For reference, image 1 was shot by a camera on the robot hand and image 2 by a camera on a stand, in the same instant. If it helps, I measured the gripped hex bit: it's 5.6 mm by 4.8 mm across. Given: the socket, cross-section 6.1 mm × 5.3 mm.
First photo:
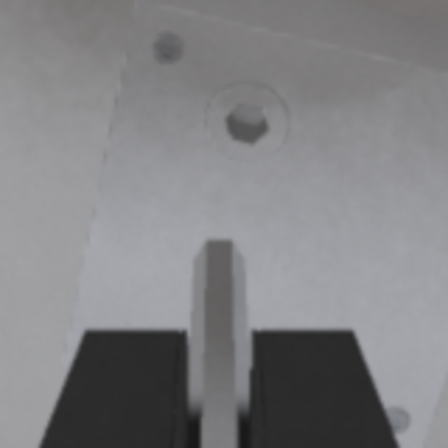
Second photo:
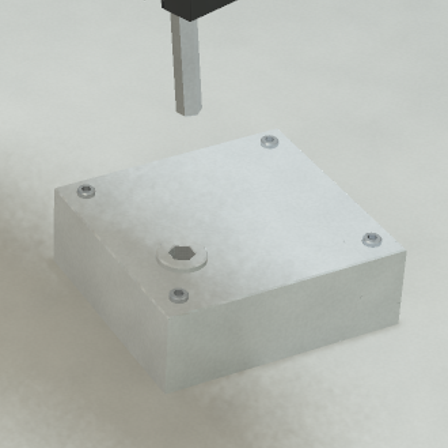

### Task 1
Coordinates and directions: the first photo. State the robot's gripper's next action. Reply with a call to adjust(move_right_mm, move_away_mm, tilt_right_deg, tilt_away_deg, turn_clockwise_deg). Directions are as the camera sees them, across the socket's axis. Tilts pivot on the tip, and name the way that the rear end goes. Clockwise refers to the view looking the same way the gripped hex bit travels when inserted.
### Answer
adjust(0.6, 0.3, -5, 3, 12)
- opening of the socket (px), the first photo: [246, 125]
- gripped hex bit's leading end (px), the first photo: [219, 259]
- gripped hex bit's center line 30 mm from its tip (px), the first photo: [219, 419]
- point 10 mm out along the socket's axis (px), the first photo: [241, 156]
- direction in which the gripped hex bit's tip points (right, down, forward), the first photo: [0.00, -0.33, 0.95]
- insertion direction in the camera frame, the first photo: [0.09, -0.37, 0.93]
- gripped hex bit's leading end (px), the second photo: [189, 111]
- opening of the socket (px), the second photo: [181, 252]
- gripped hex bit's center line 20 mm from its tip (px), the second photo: [184, 27]
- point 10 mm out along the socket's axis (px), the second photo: [183, 215]
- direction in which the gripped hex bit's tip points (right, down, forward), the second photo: [0.13, 0.85, 0.51]
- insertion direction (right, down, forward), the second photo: [0.04, 0.83, 0.56]
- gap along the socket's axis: 37 mm
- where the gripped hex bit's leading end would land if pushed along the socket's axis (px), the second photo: [182, 253]
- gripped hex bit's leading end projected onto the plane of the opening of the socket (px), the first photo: [243, 122]
